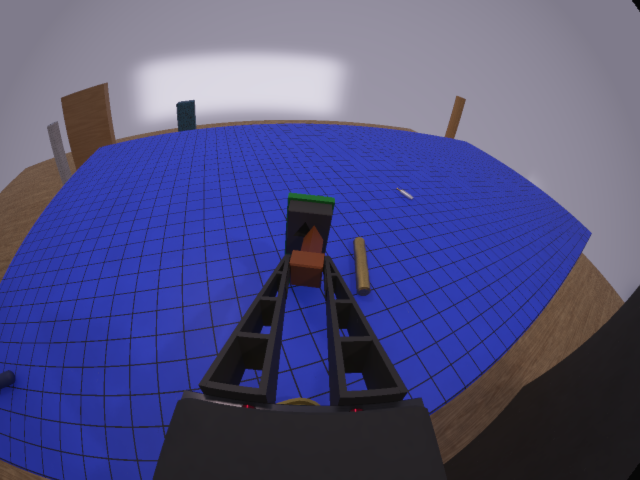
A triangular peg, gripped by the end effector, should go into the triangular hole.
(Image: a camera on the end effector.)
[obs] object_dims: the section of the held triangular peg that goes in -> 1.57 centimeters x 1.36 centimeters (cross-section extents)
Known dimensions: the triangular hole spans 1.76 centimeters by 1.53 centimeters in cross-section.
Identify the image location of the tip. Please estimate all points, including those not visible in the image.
(313, 234)
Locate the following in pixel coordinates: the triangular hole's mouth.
(304, 231)
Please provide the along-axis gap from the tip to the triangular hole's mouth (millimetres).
4.2 mm
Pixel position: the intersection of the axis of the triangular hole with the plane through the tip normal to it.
(304, 235)
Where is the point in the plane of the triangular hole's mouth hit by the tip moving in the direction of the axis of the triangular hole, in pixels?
(313, 231)
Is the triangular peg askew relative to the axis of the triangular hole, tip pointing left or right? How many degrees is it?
Right, 5°
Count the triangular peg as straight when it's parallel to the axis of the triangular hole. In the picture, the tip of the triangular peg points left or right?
right
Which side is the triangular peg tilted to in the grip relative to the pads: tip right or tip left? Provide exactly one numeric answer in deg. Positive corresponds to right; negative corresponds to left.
7
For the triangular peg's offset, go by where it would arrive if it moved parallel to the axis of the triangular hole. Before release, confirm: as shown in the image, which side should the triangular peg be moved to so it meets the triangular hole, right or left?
Left
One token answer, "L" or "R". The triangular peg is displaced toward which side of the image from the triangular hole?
R
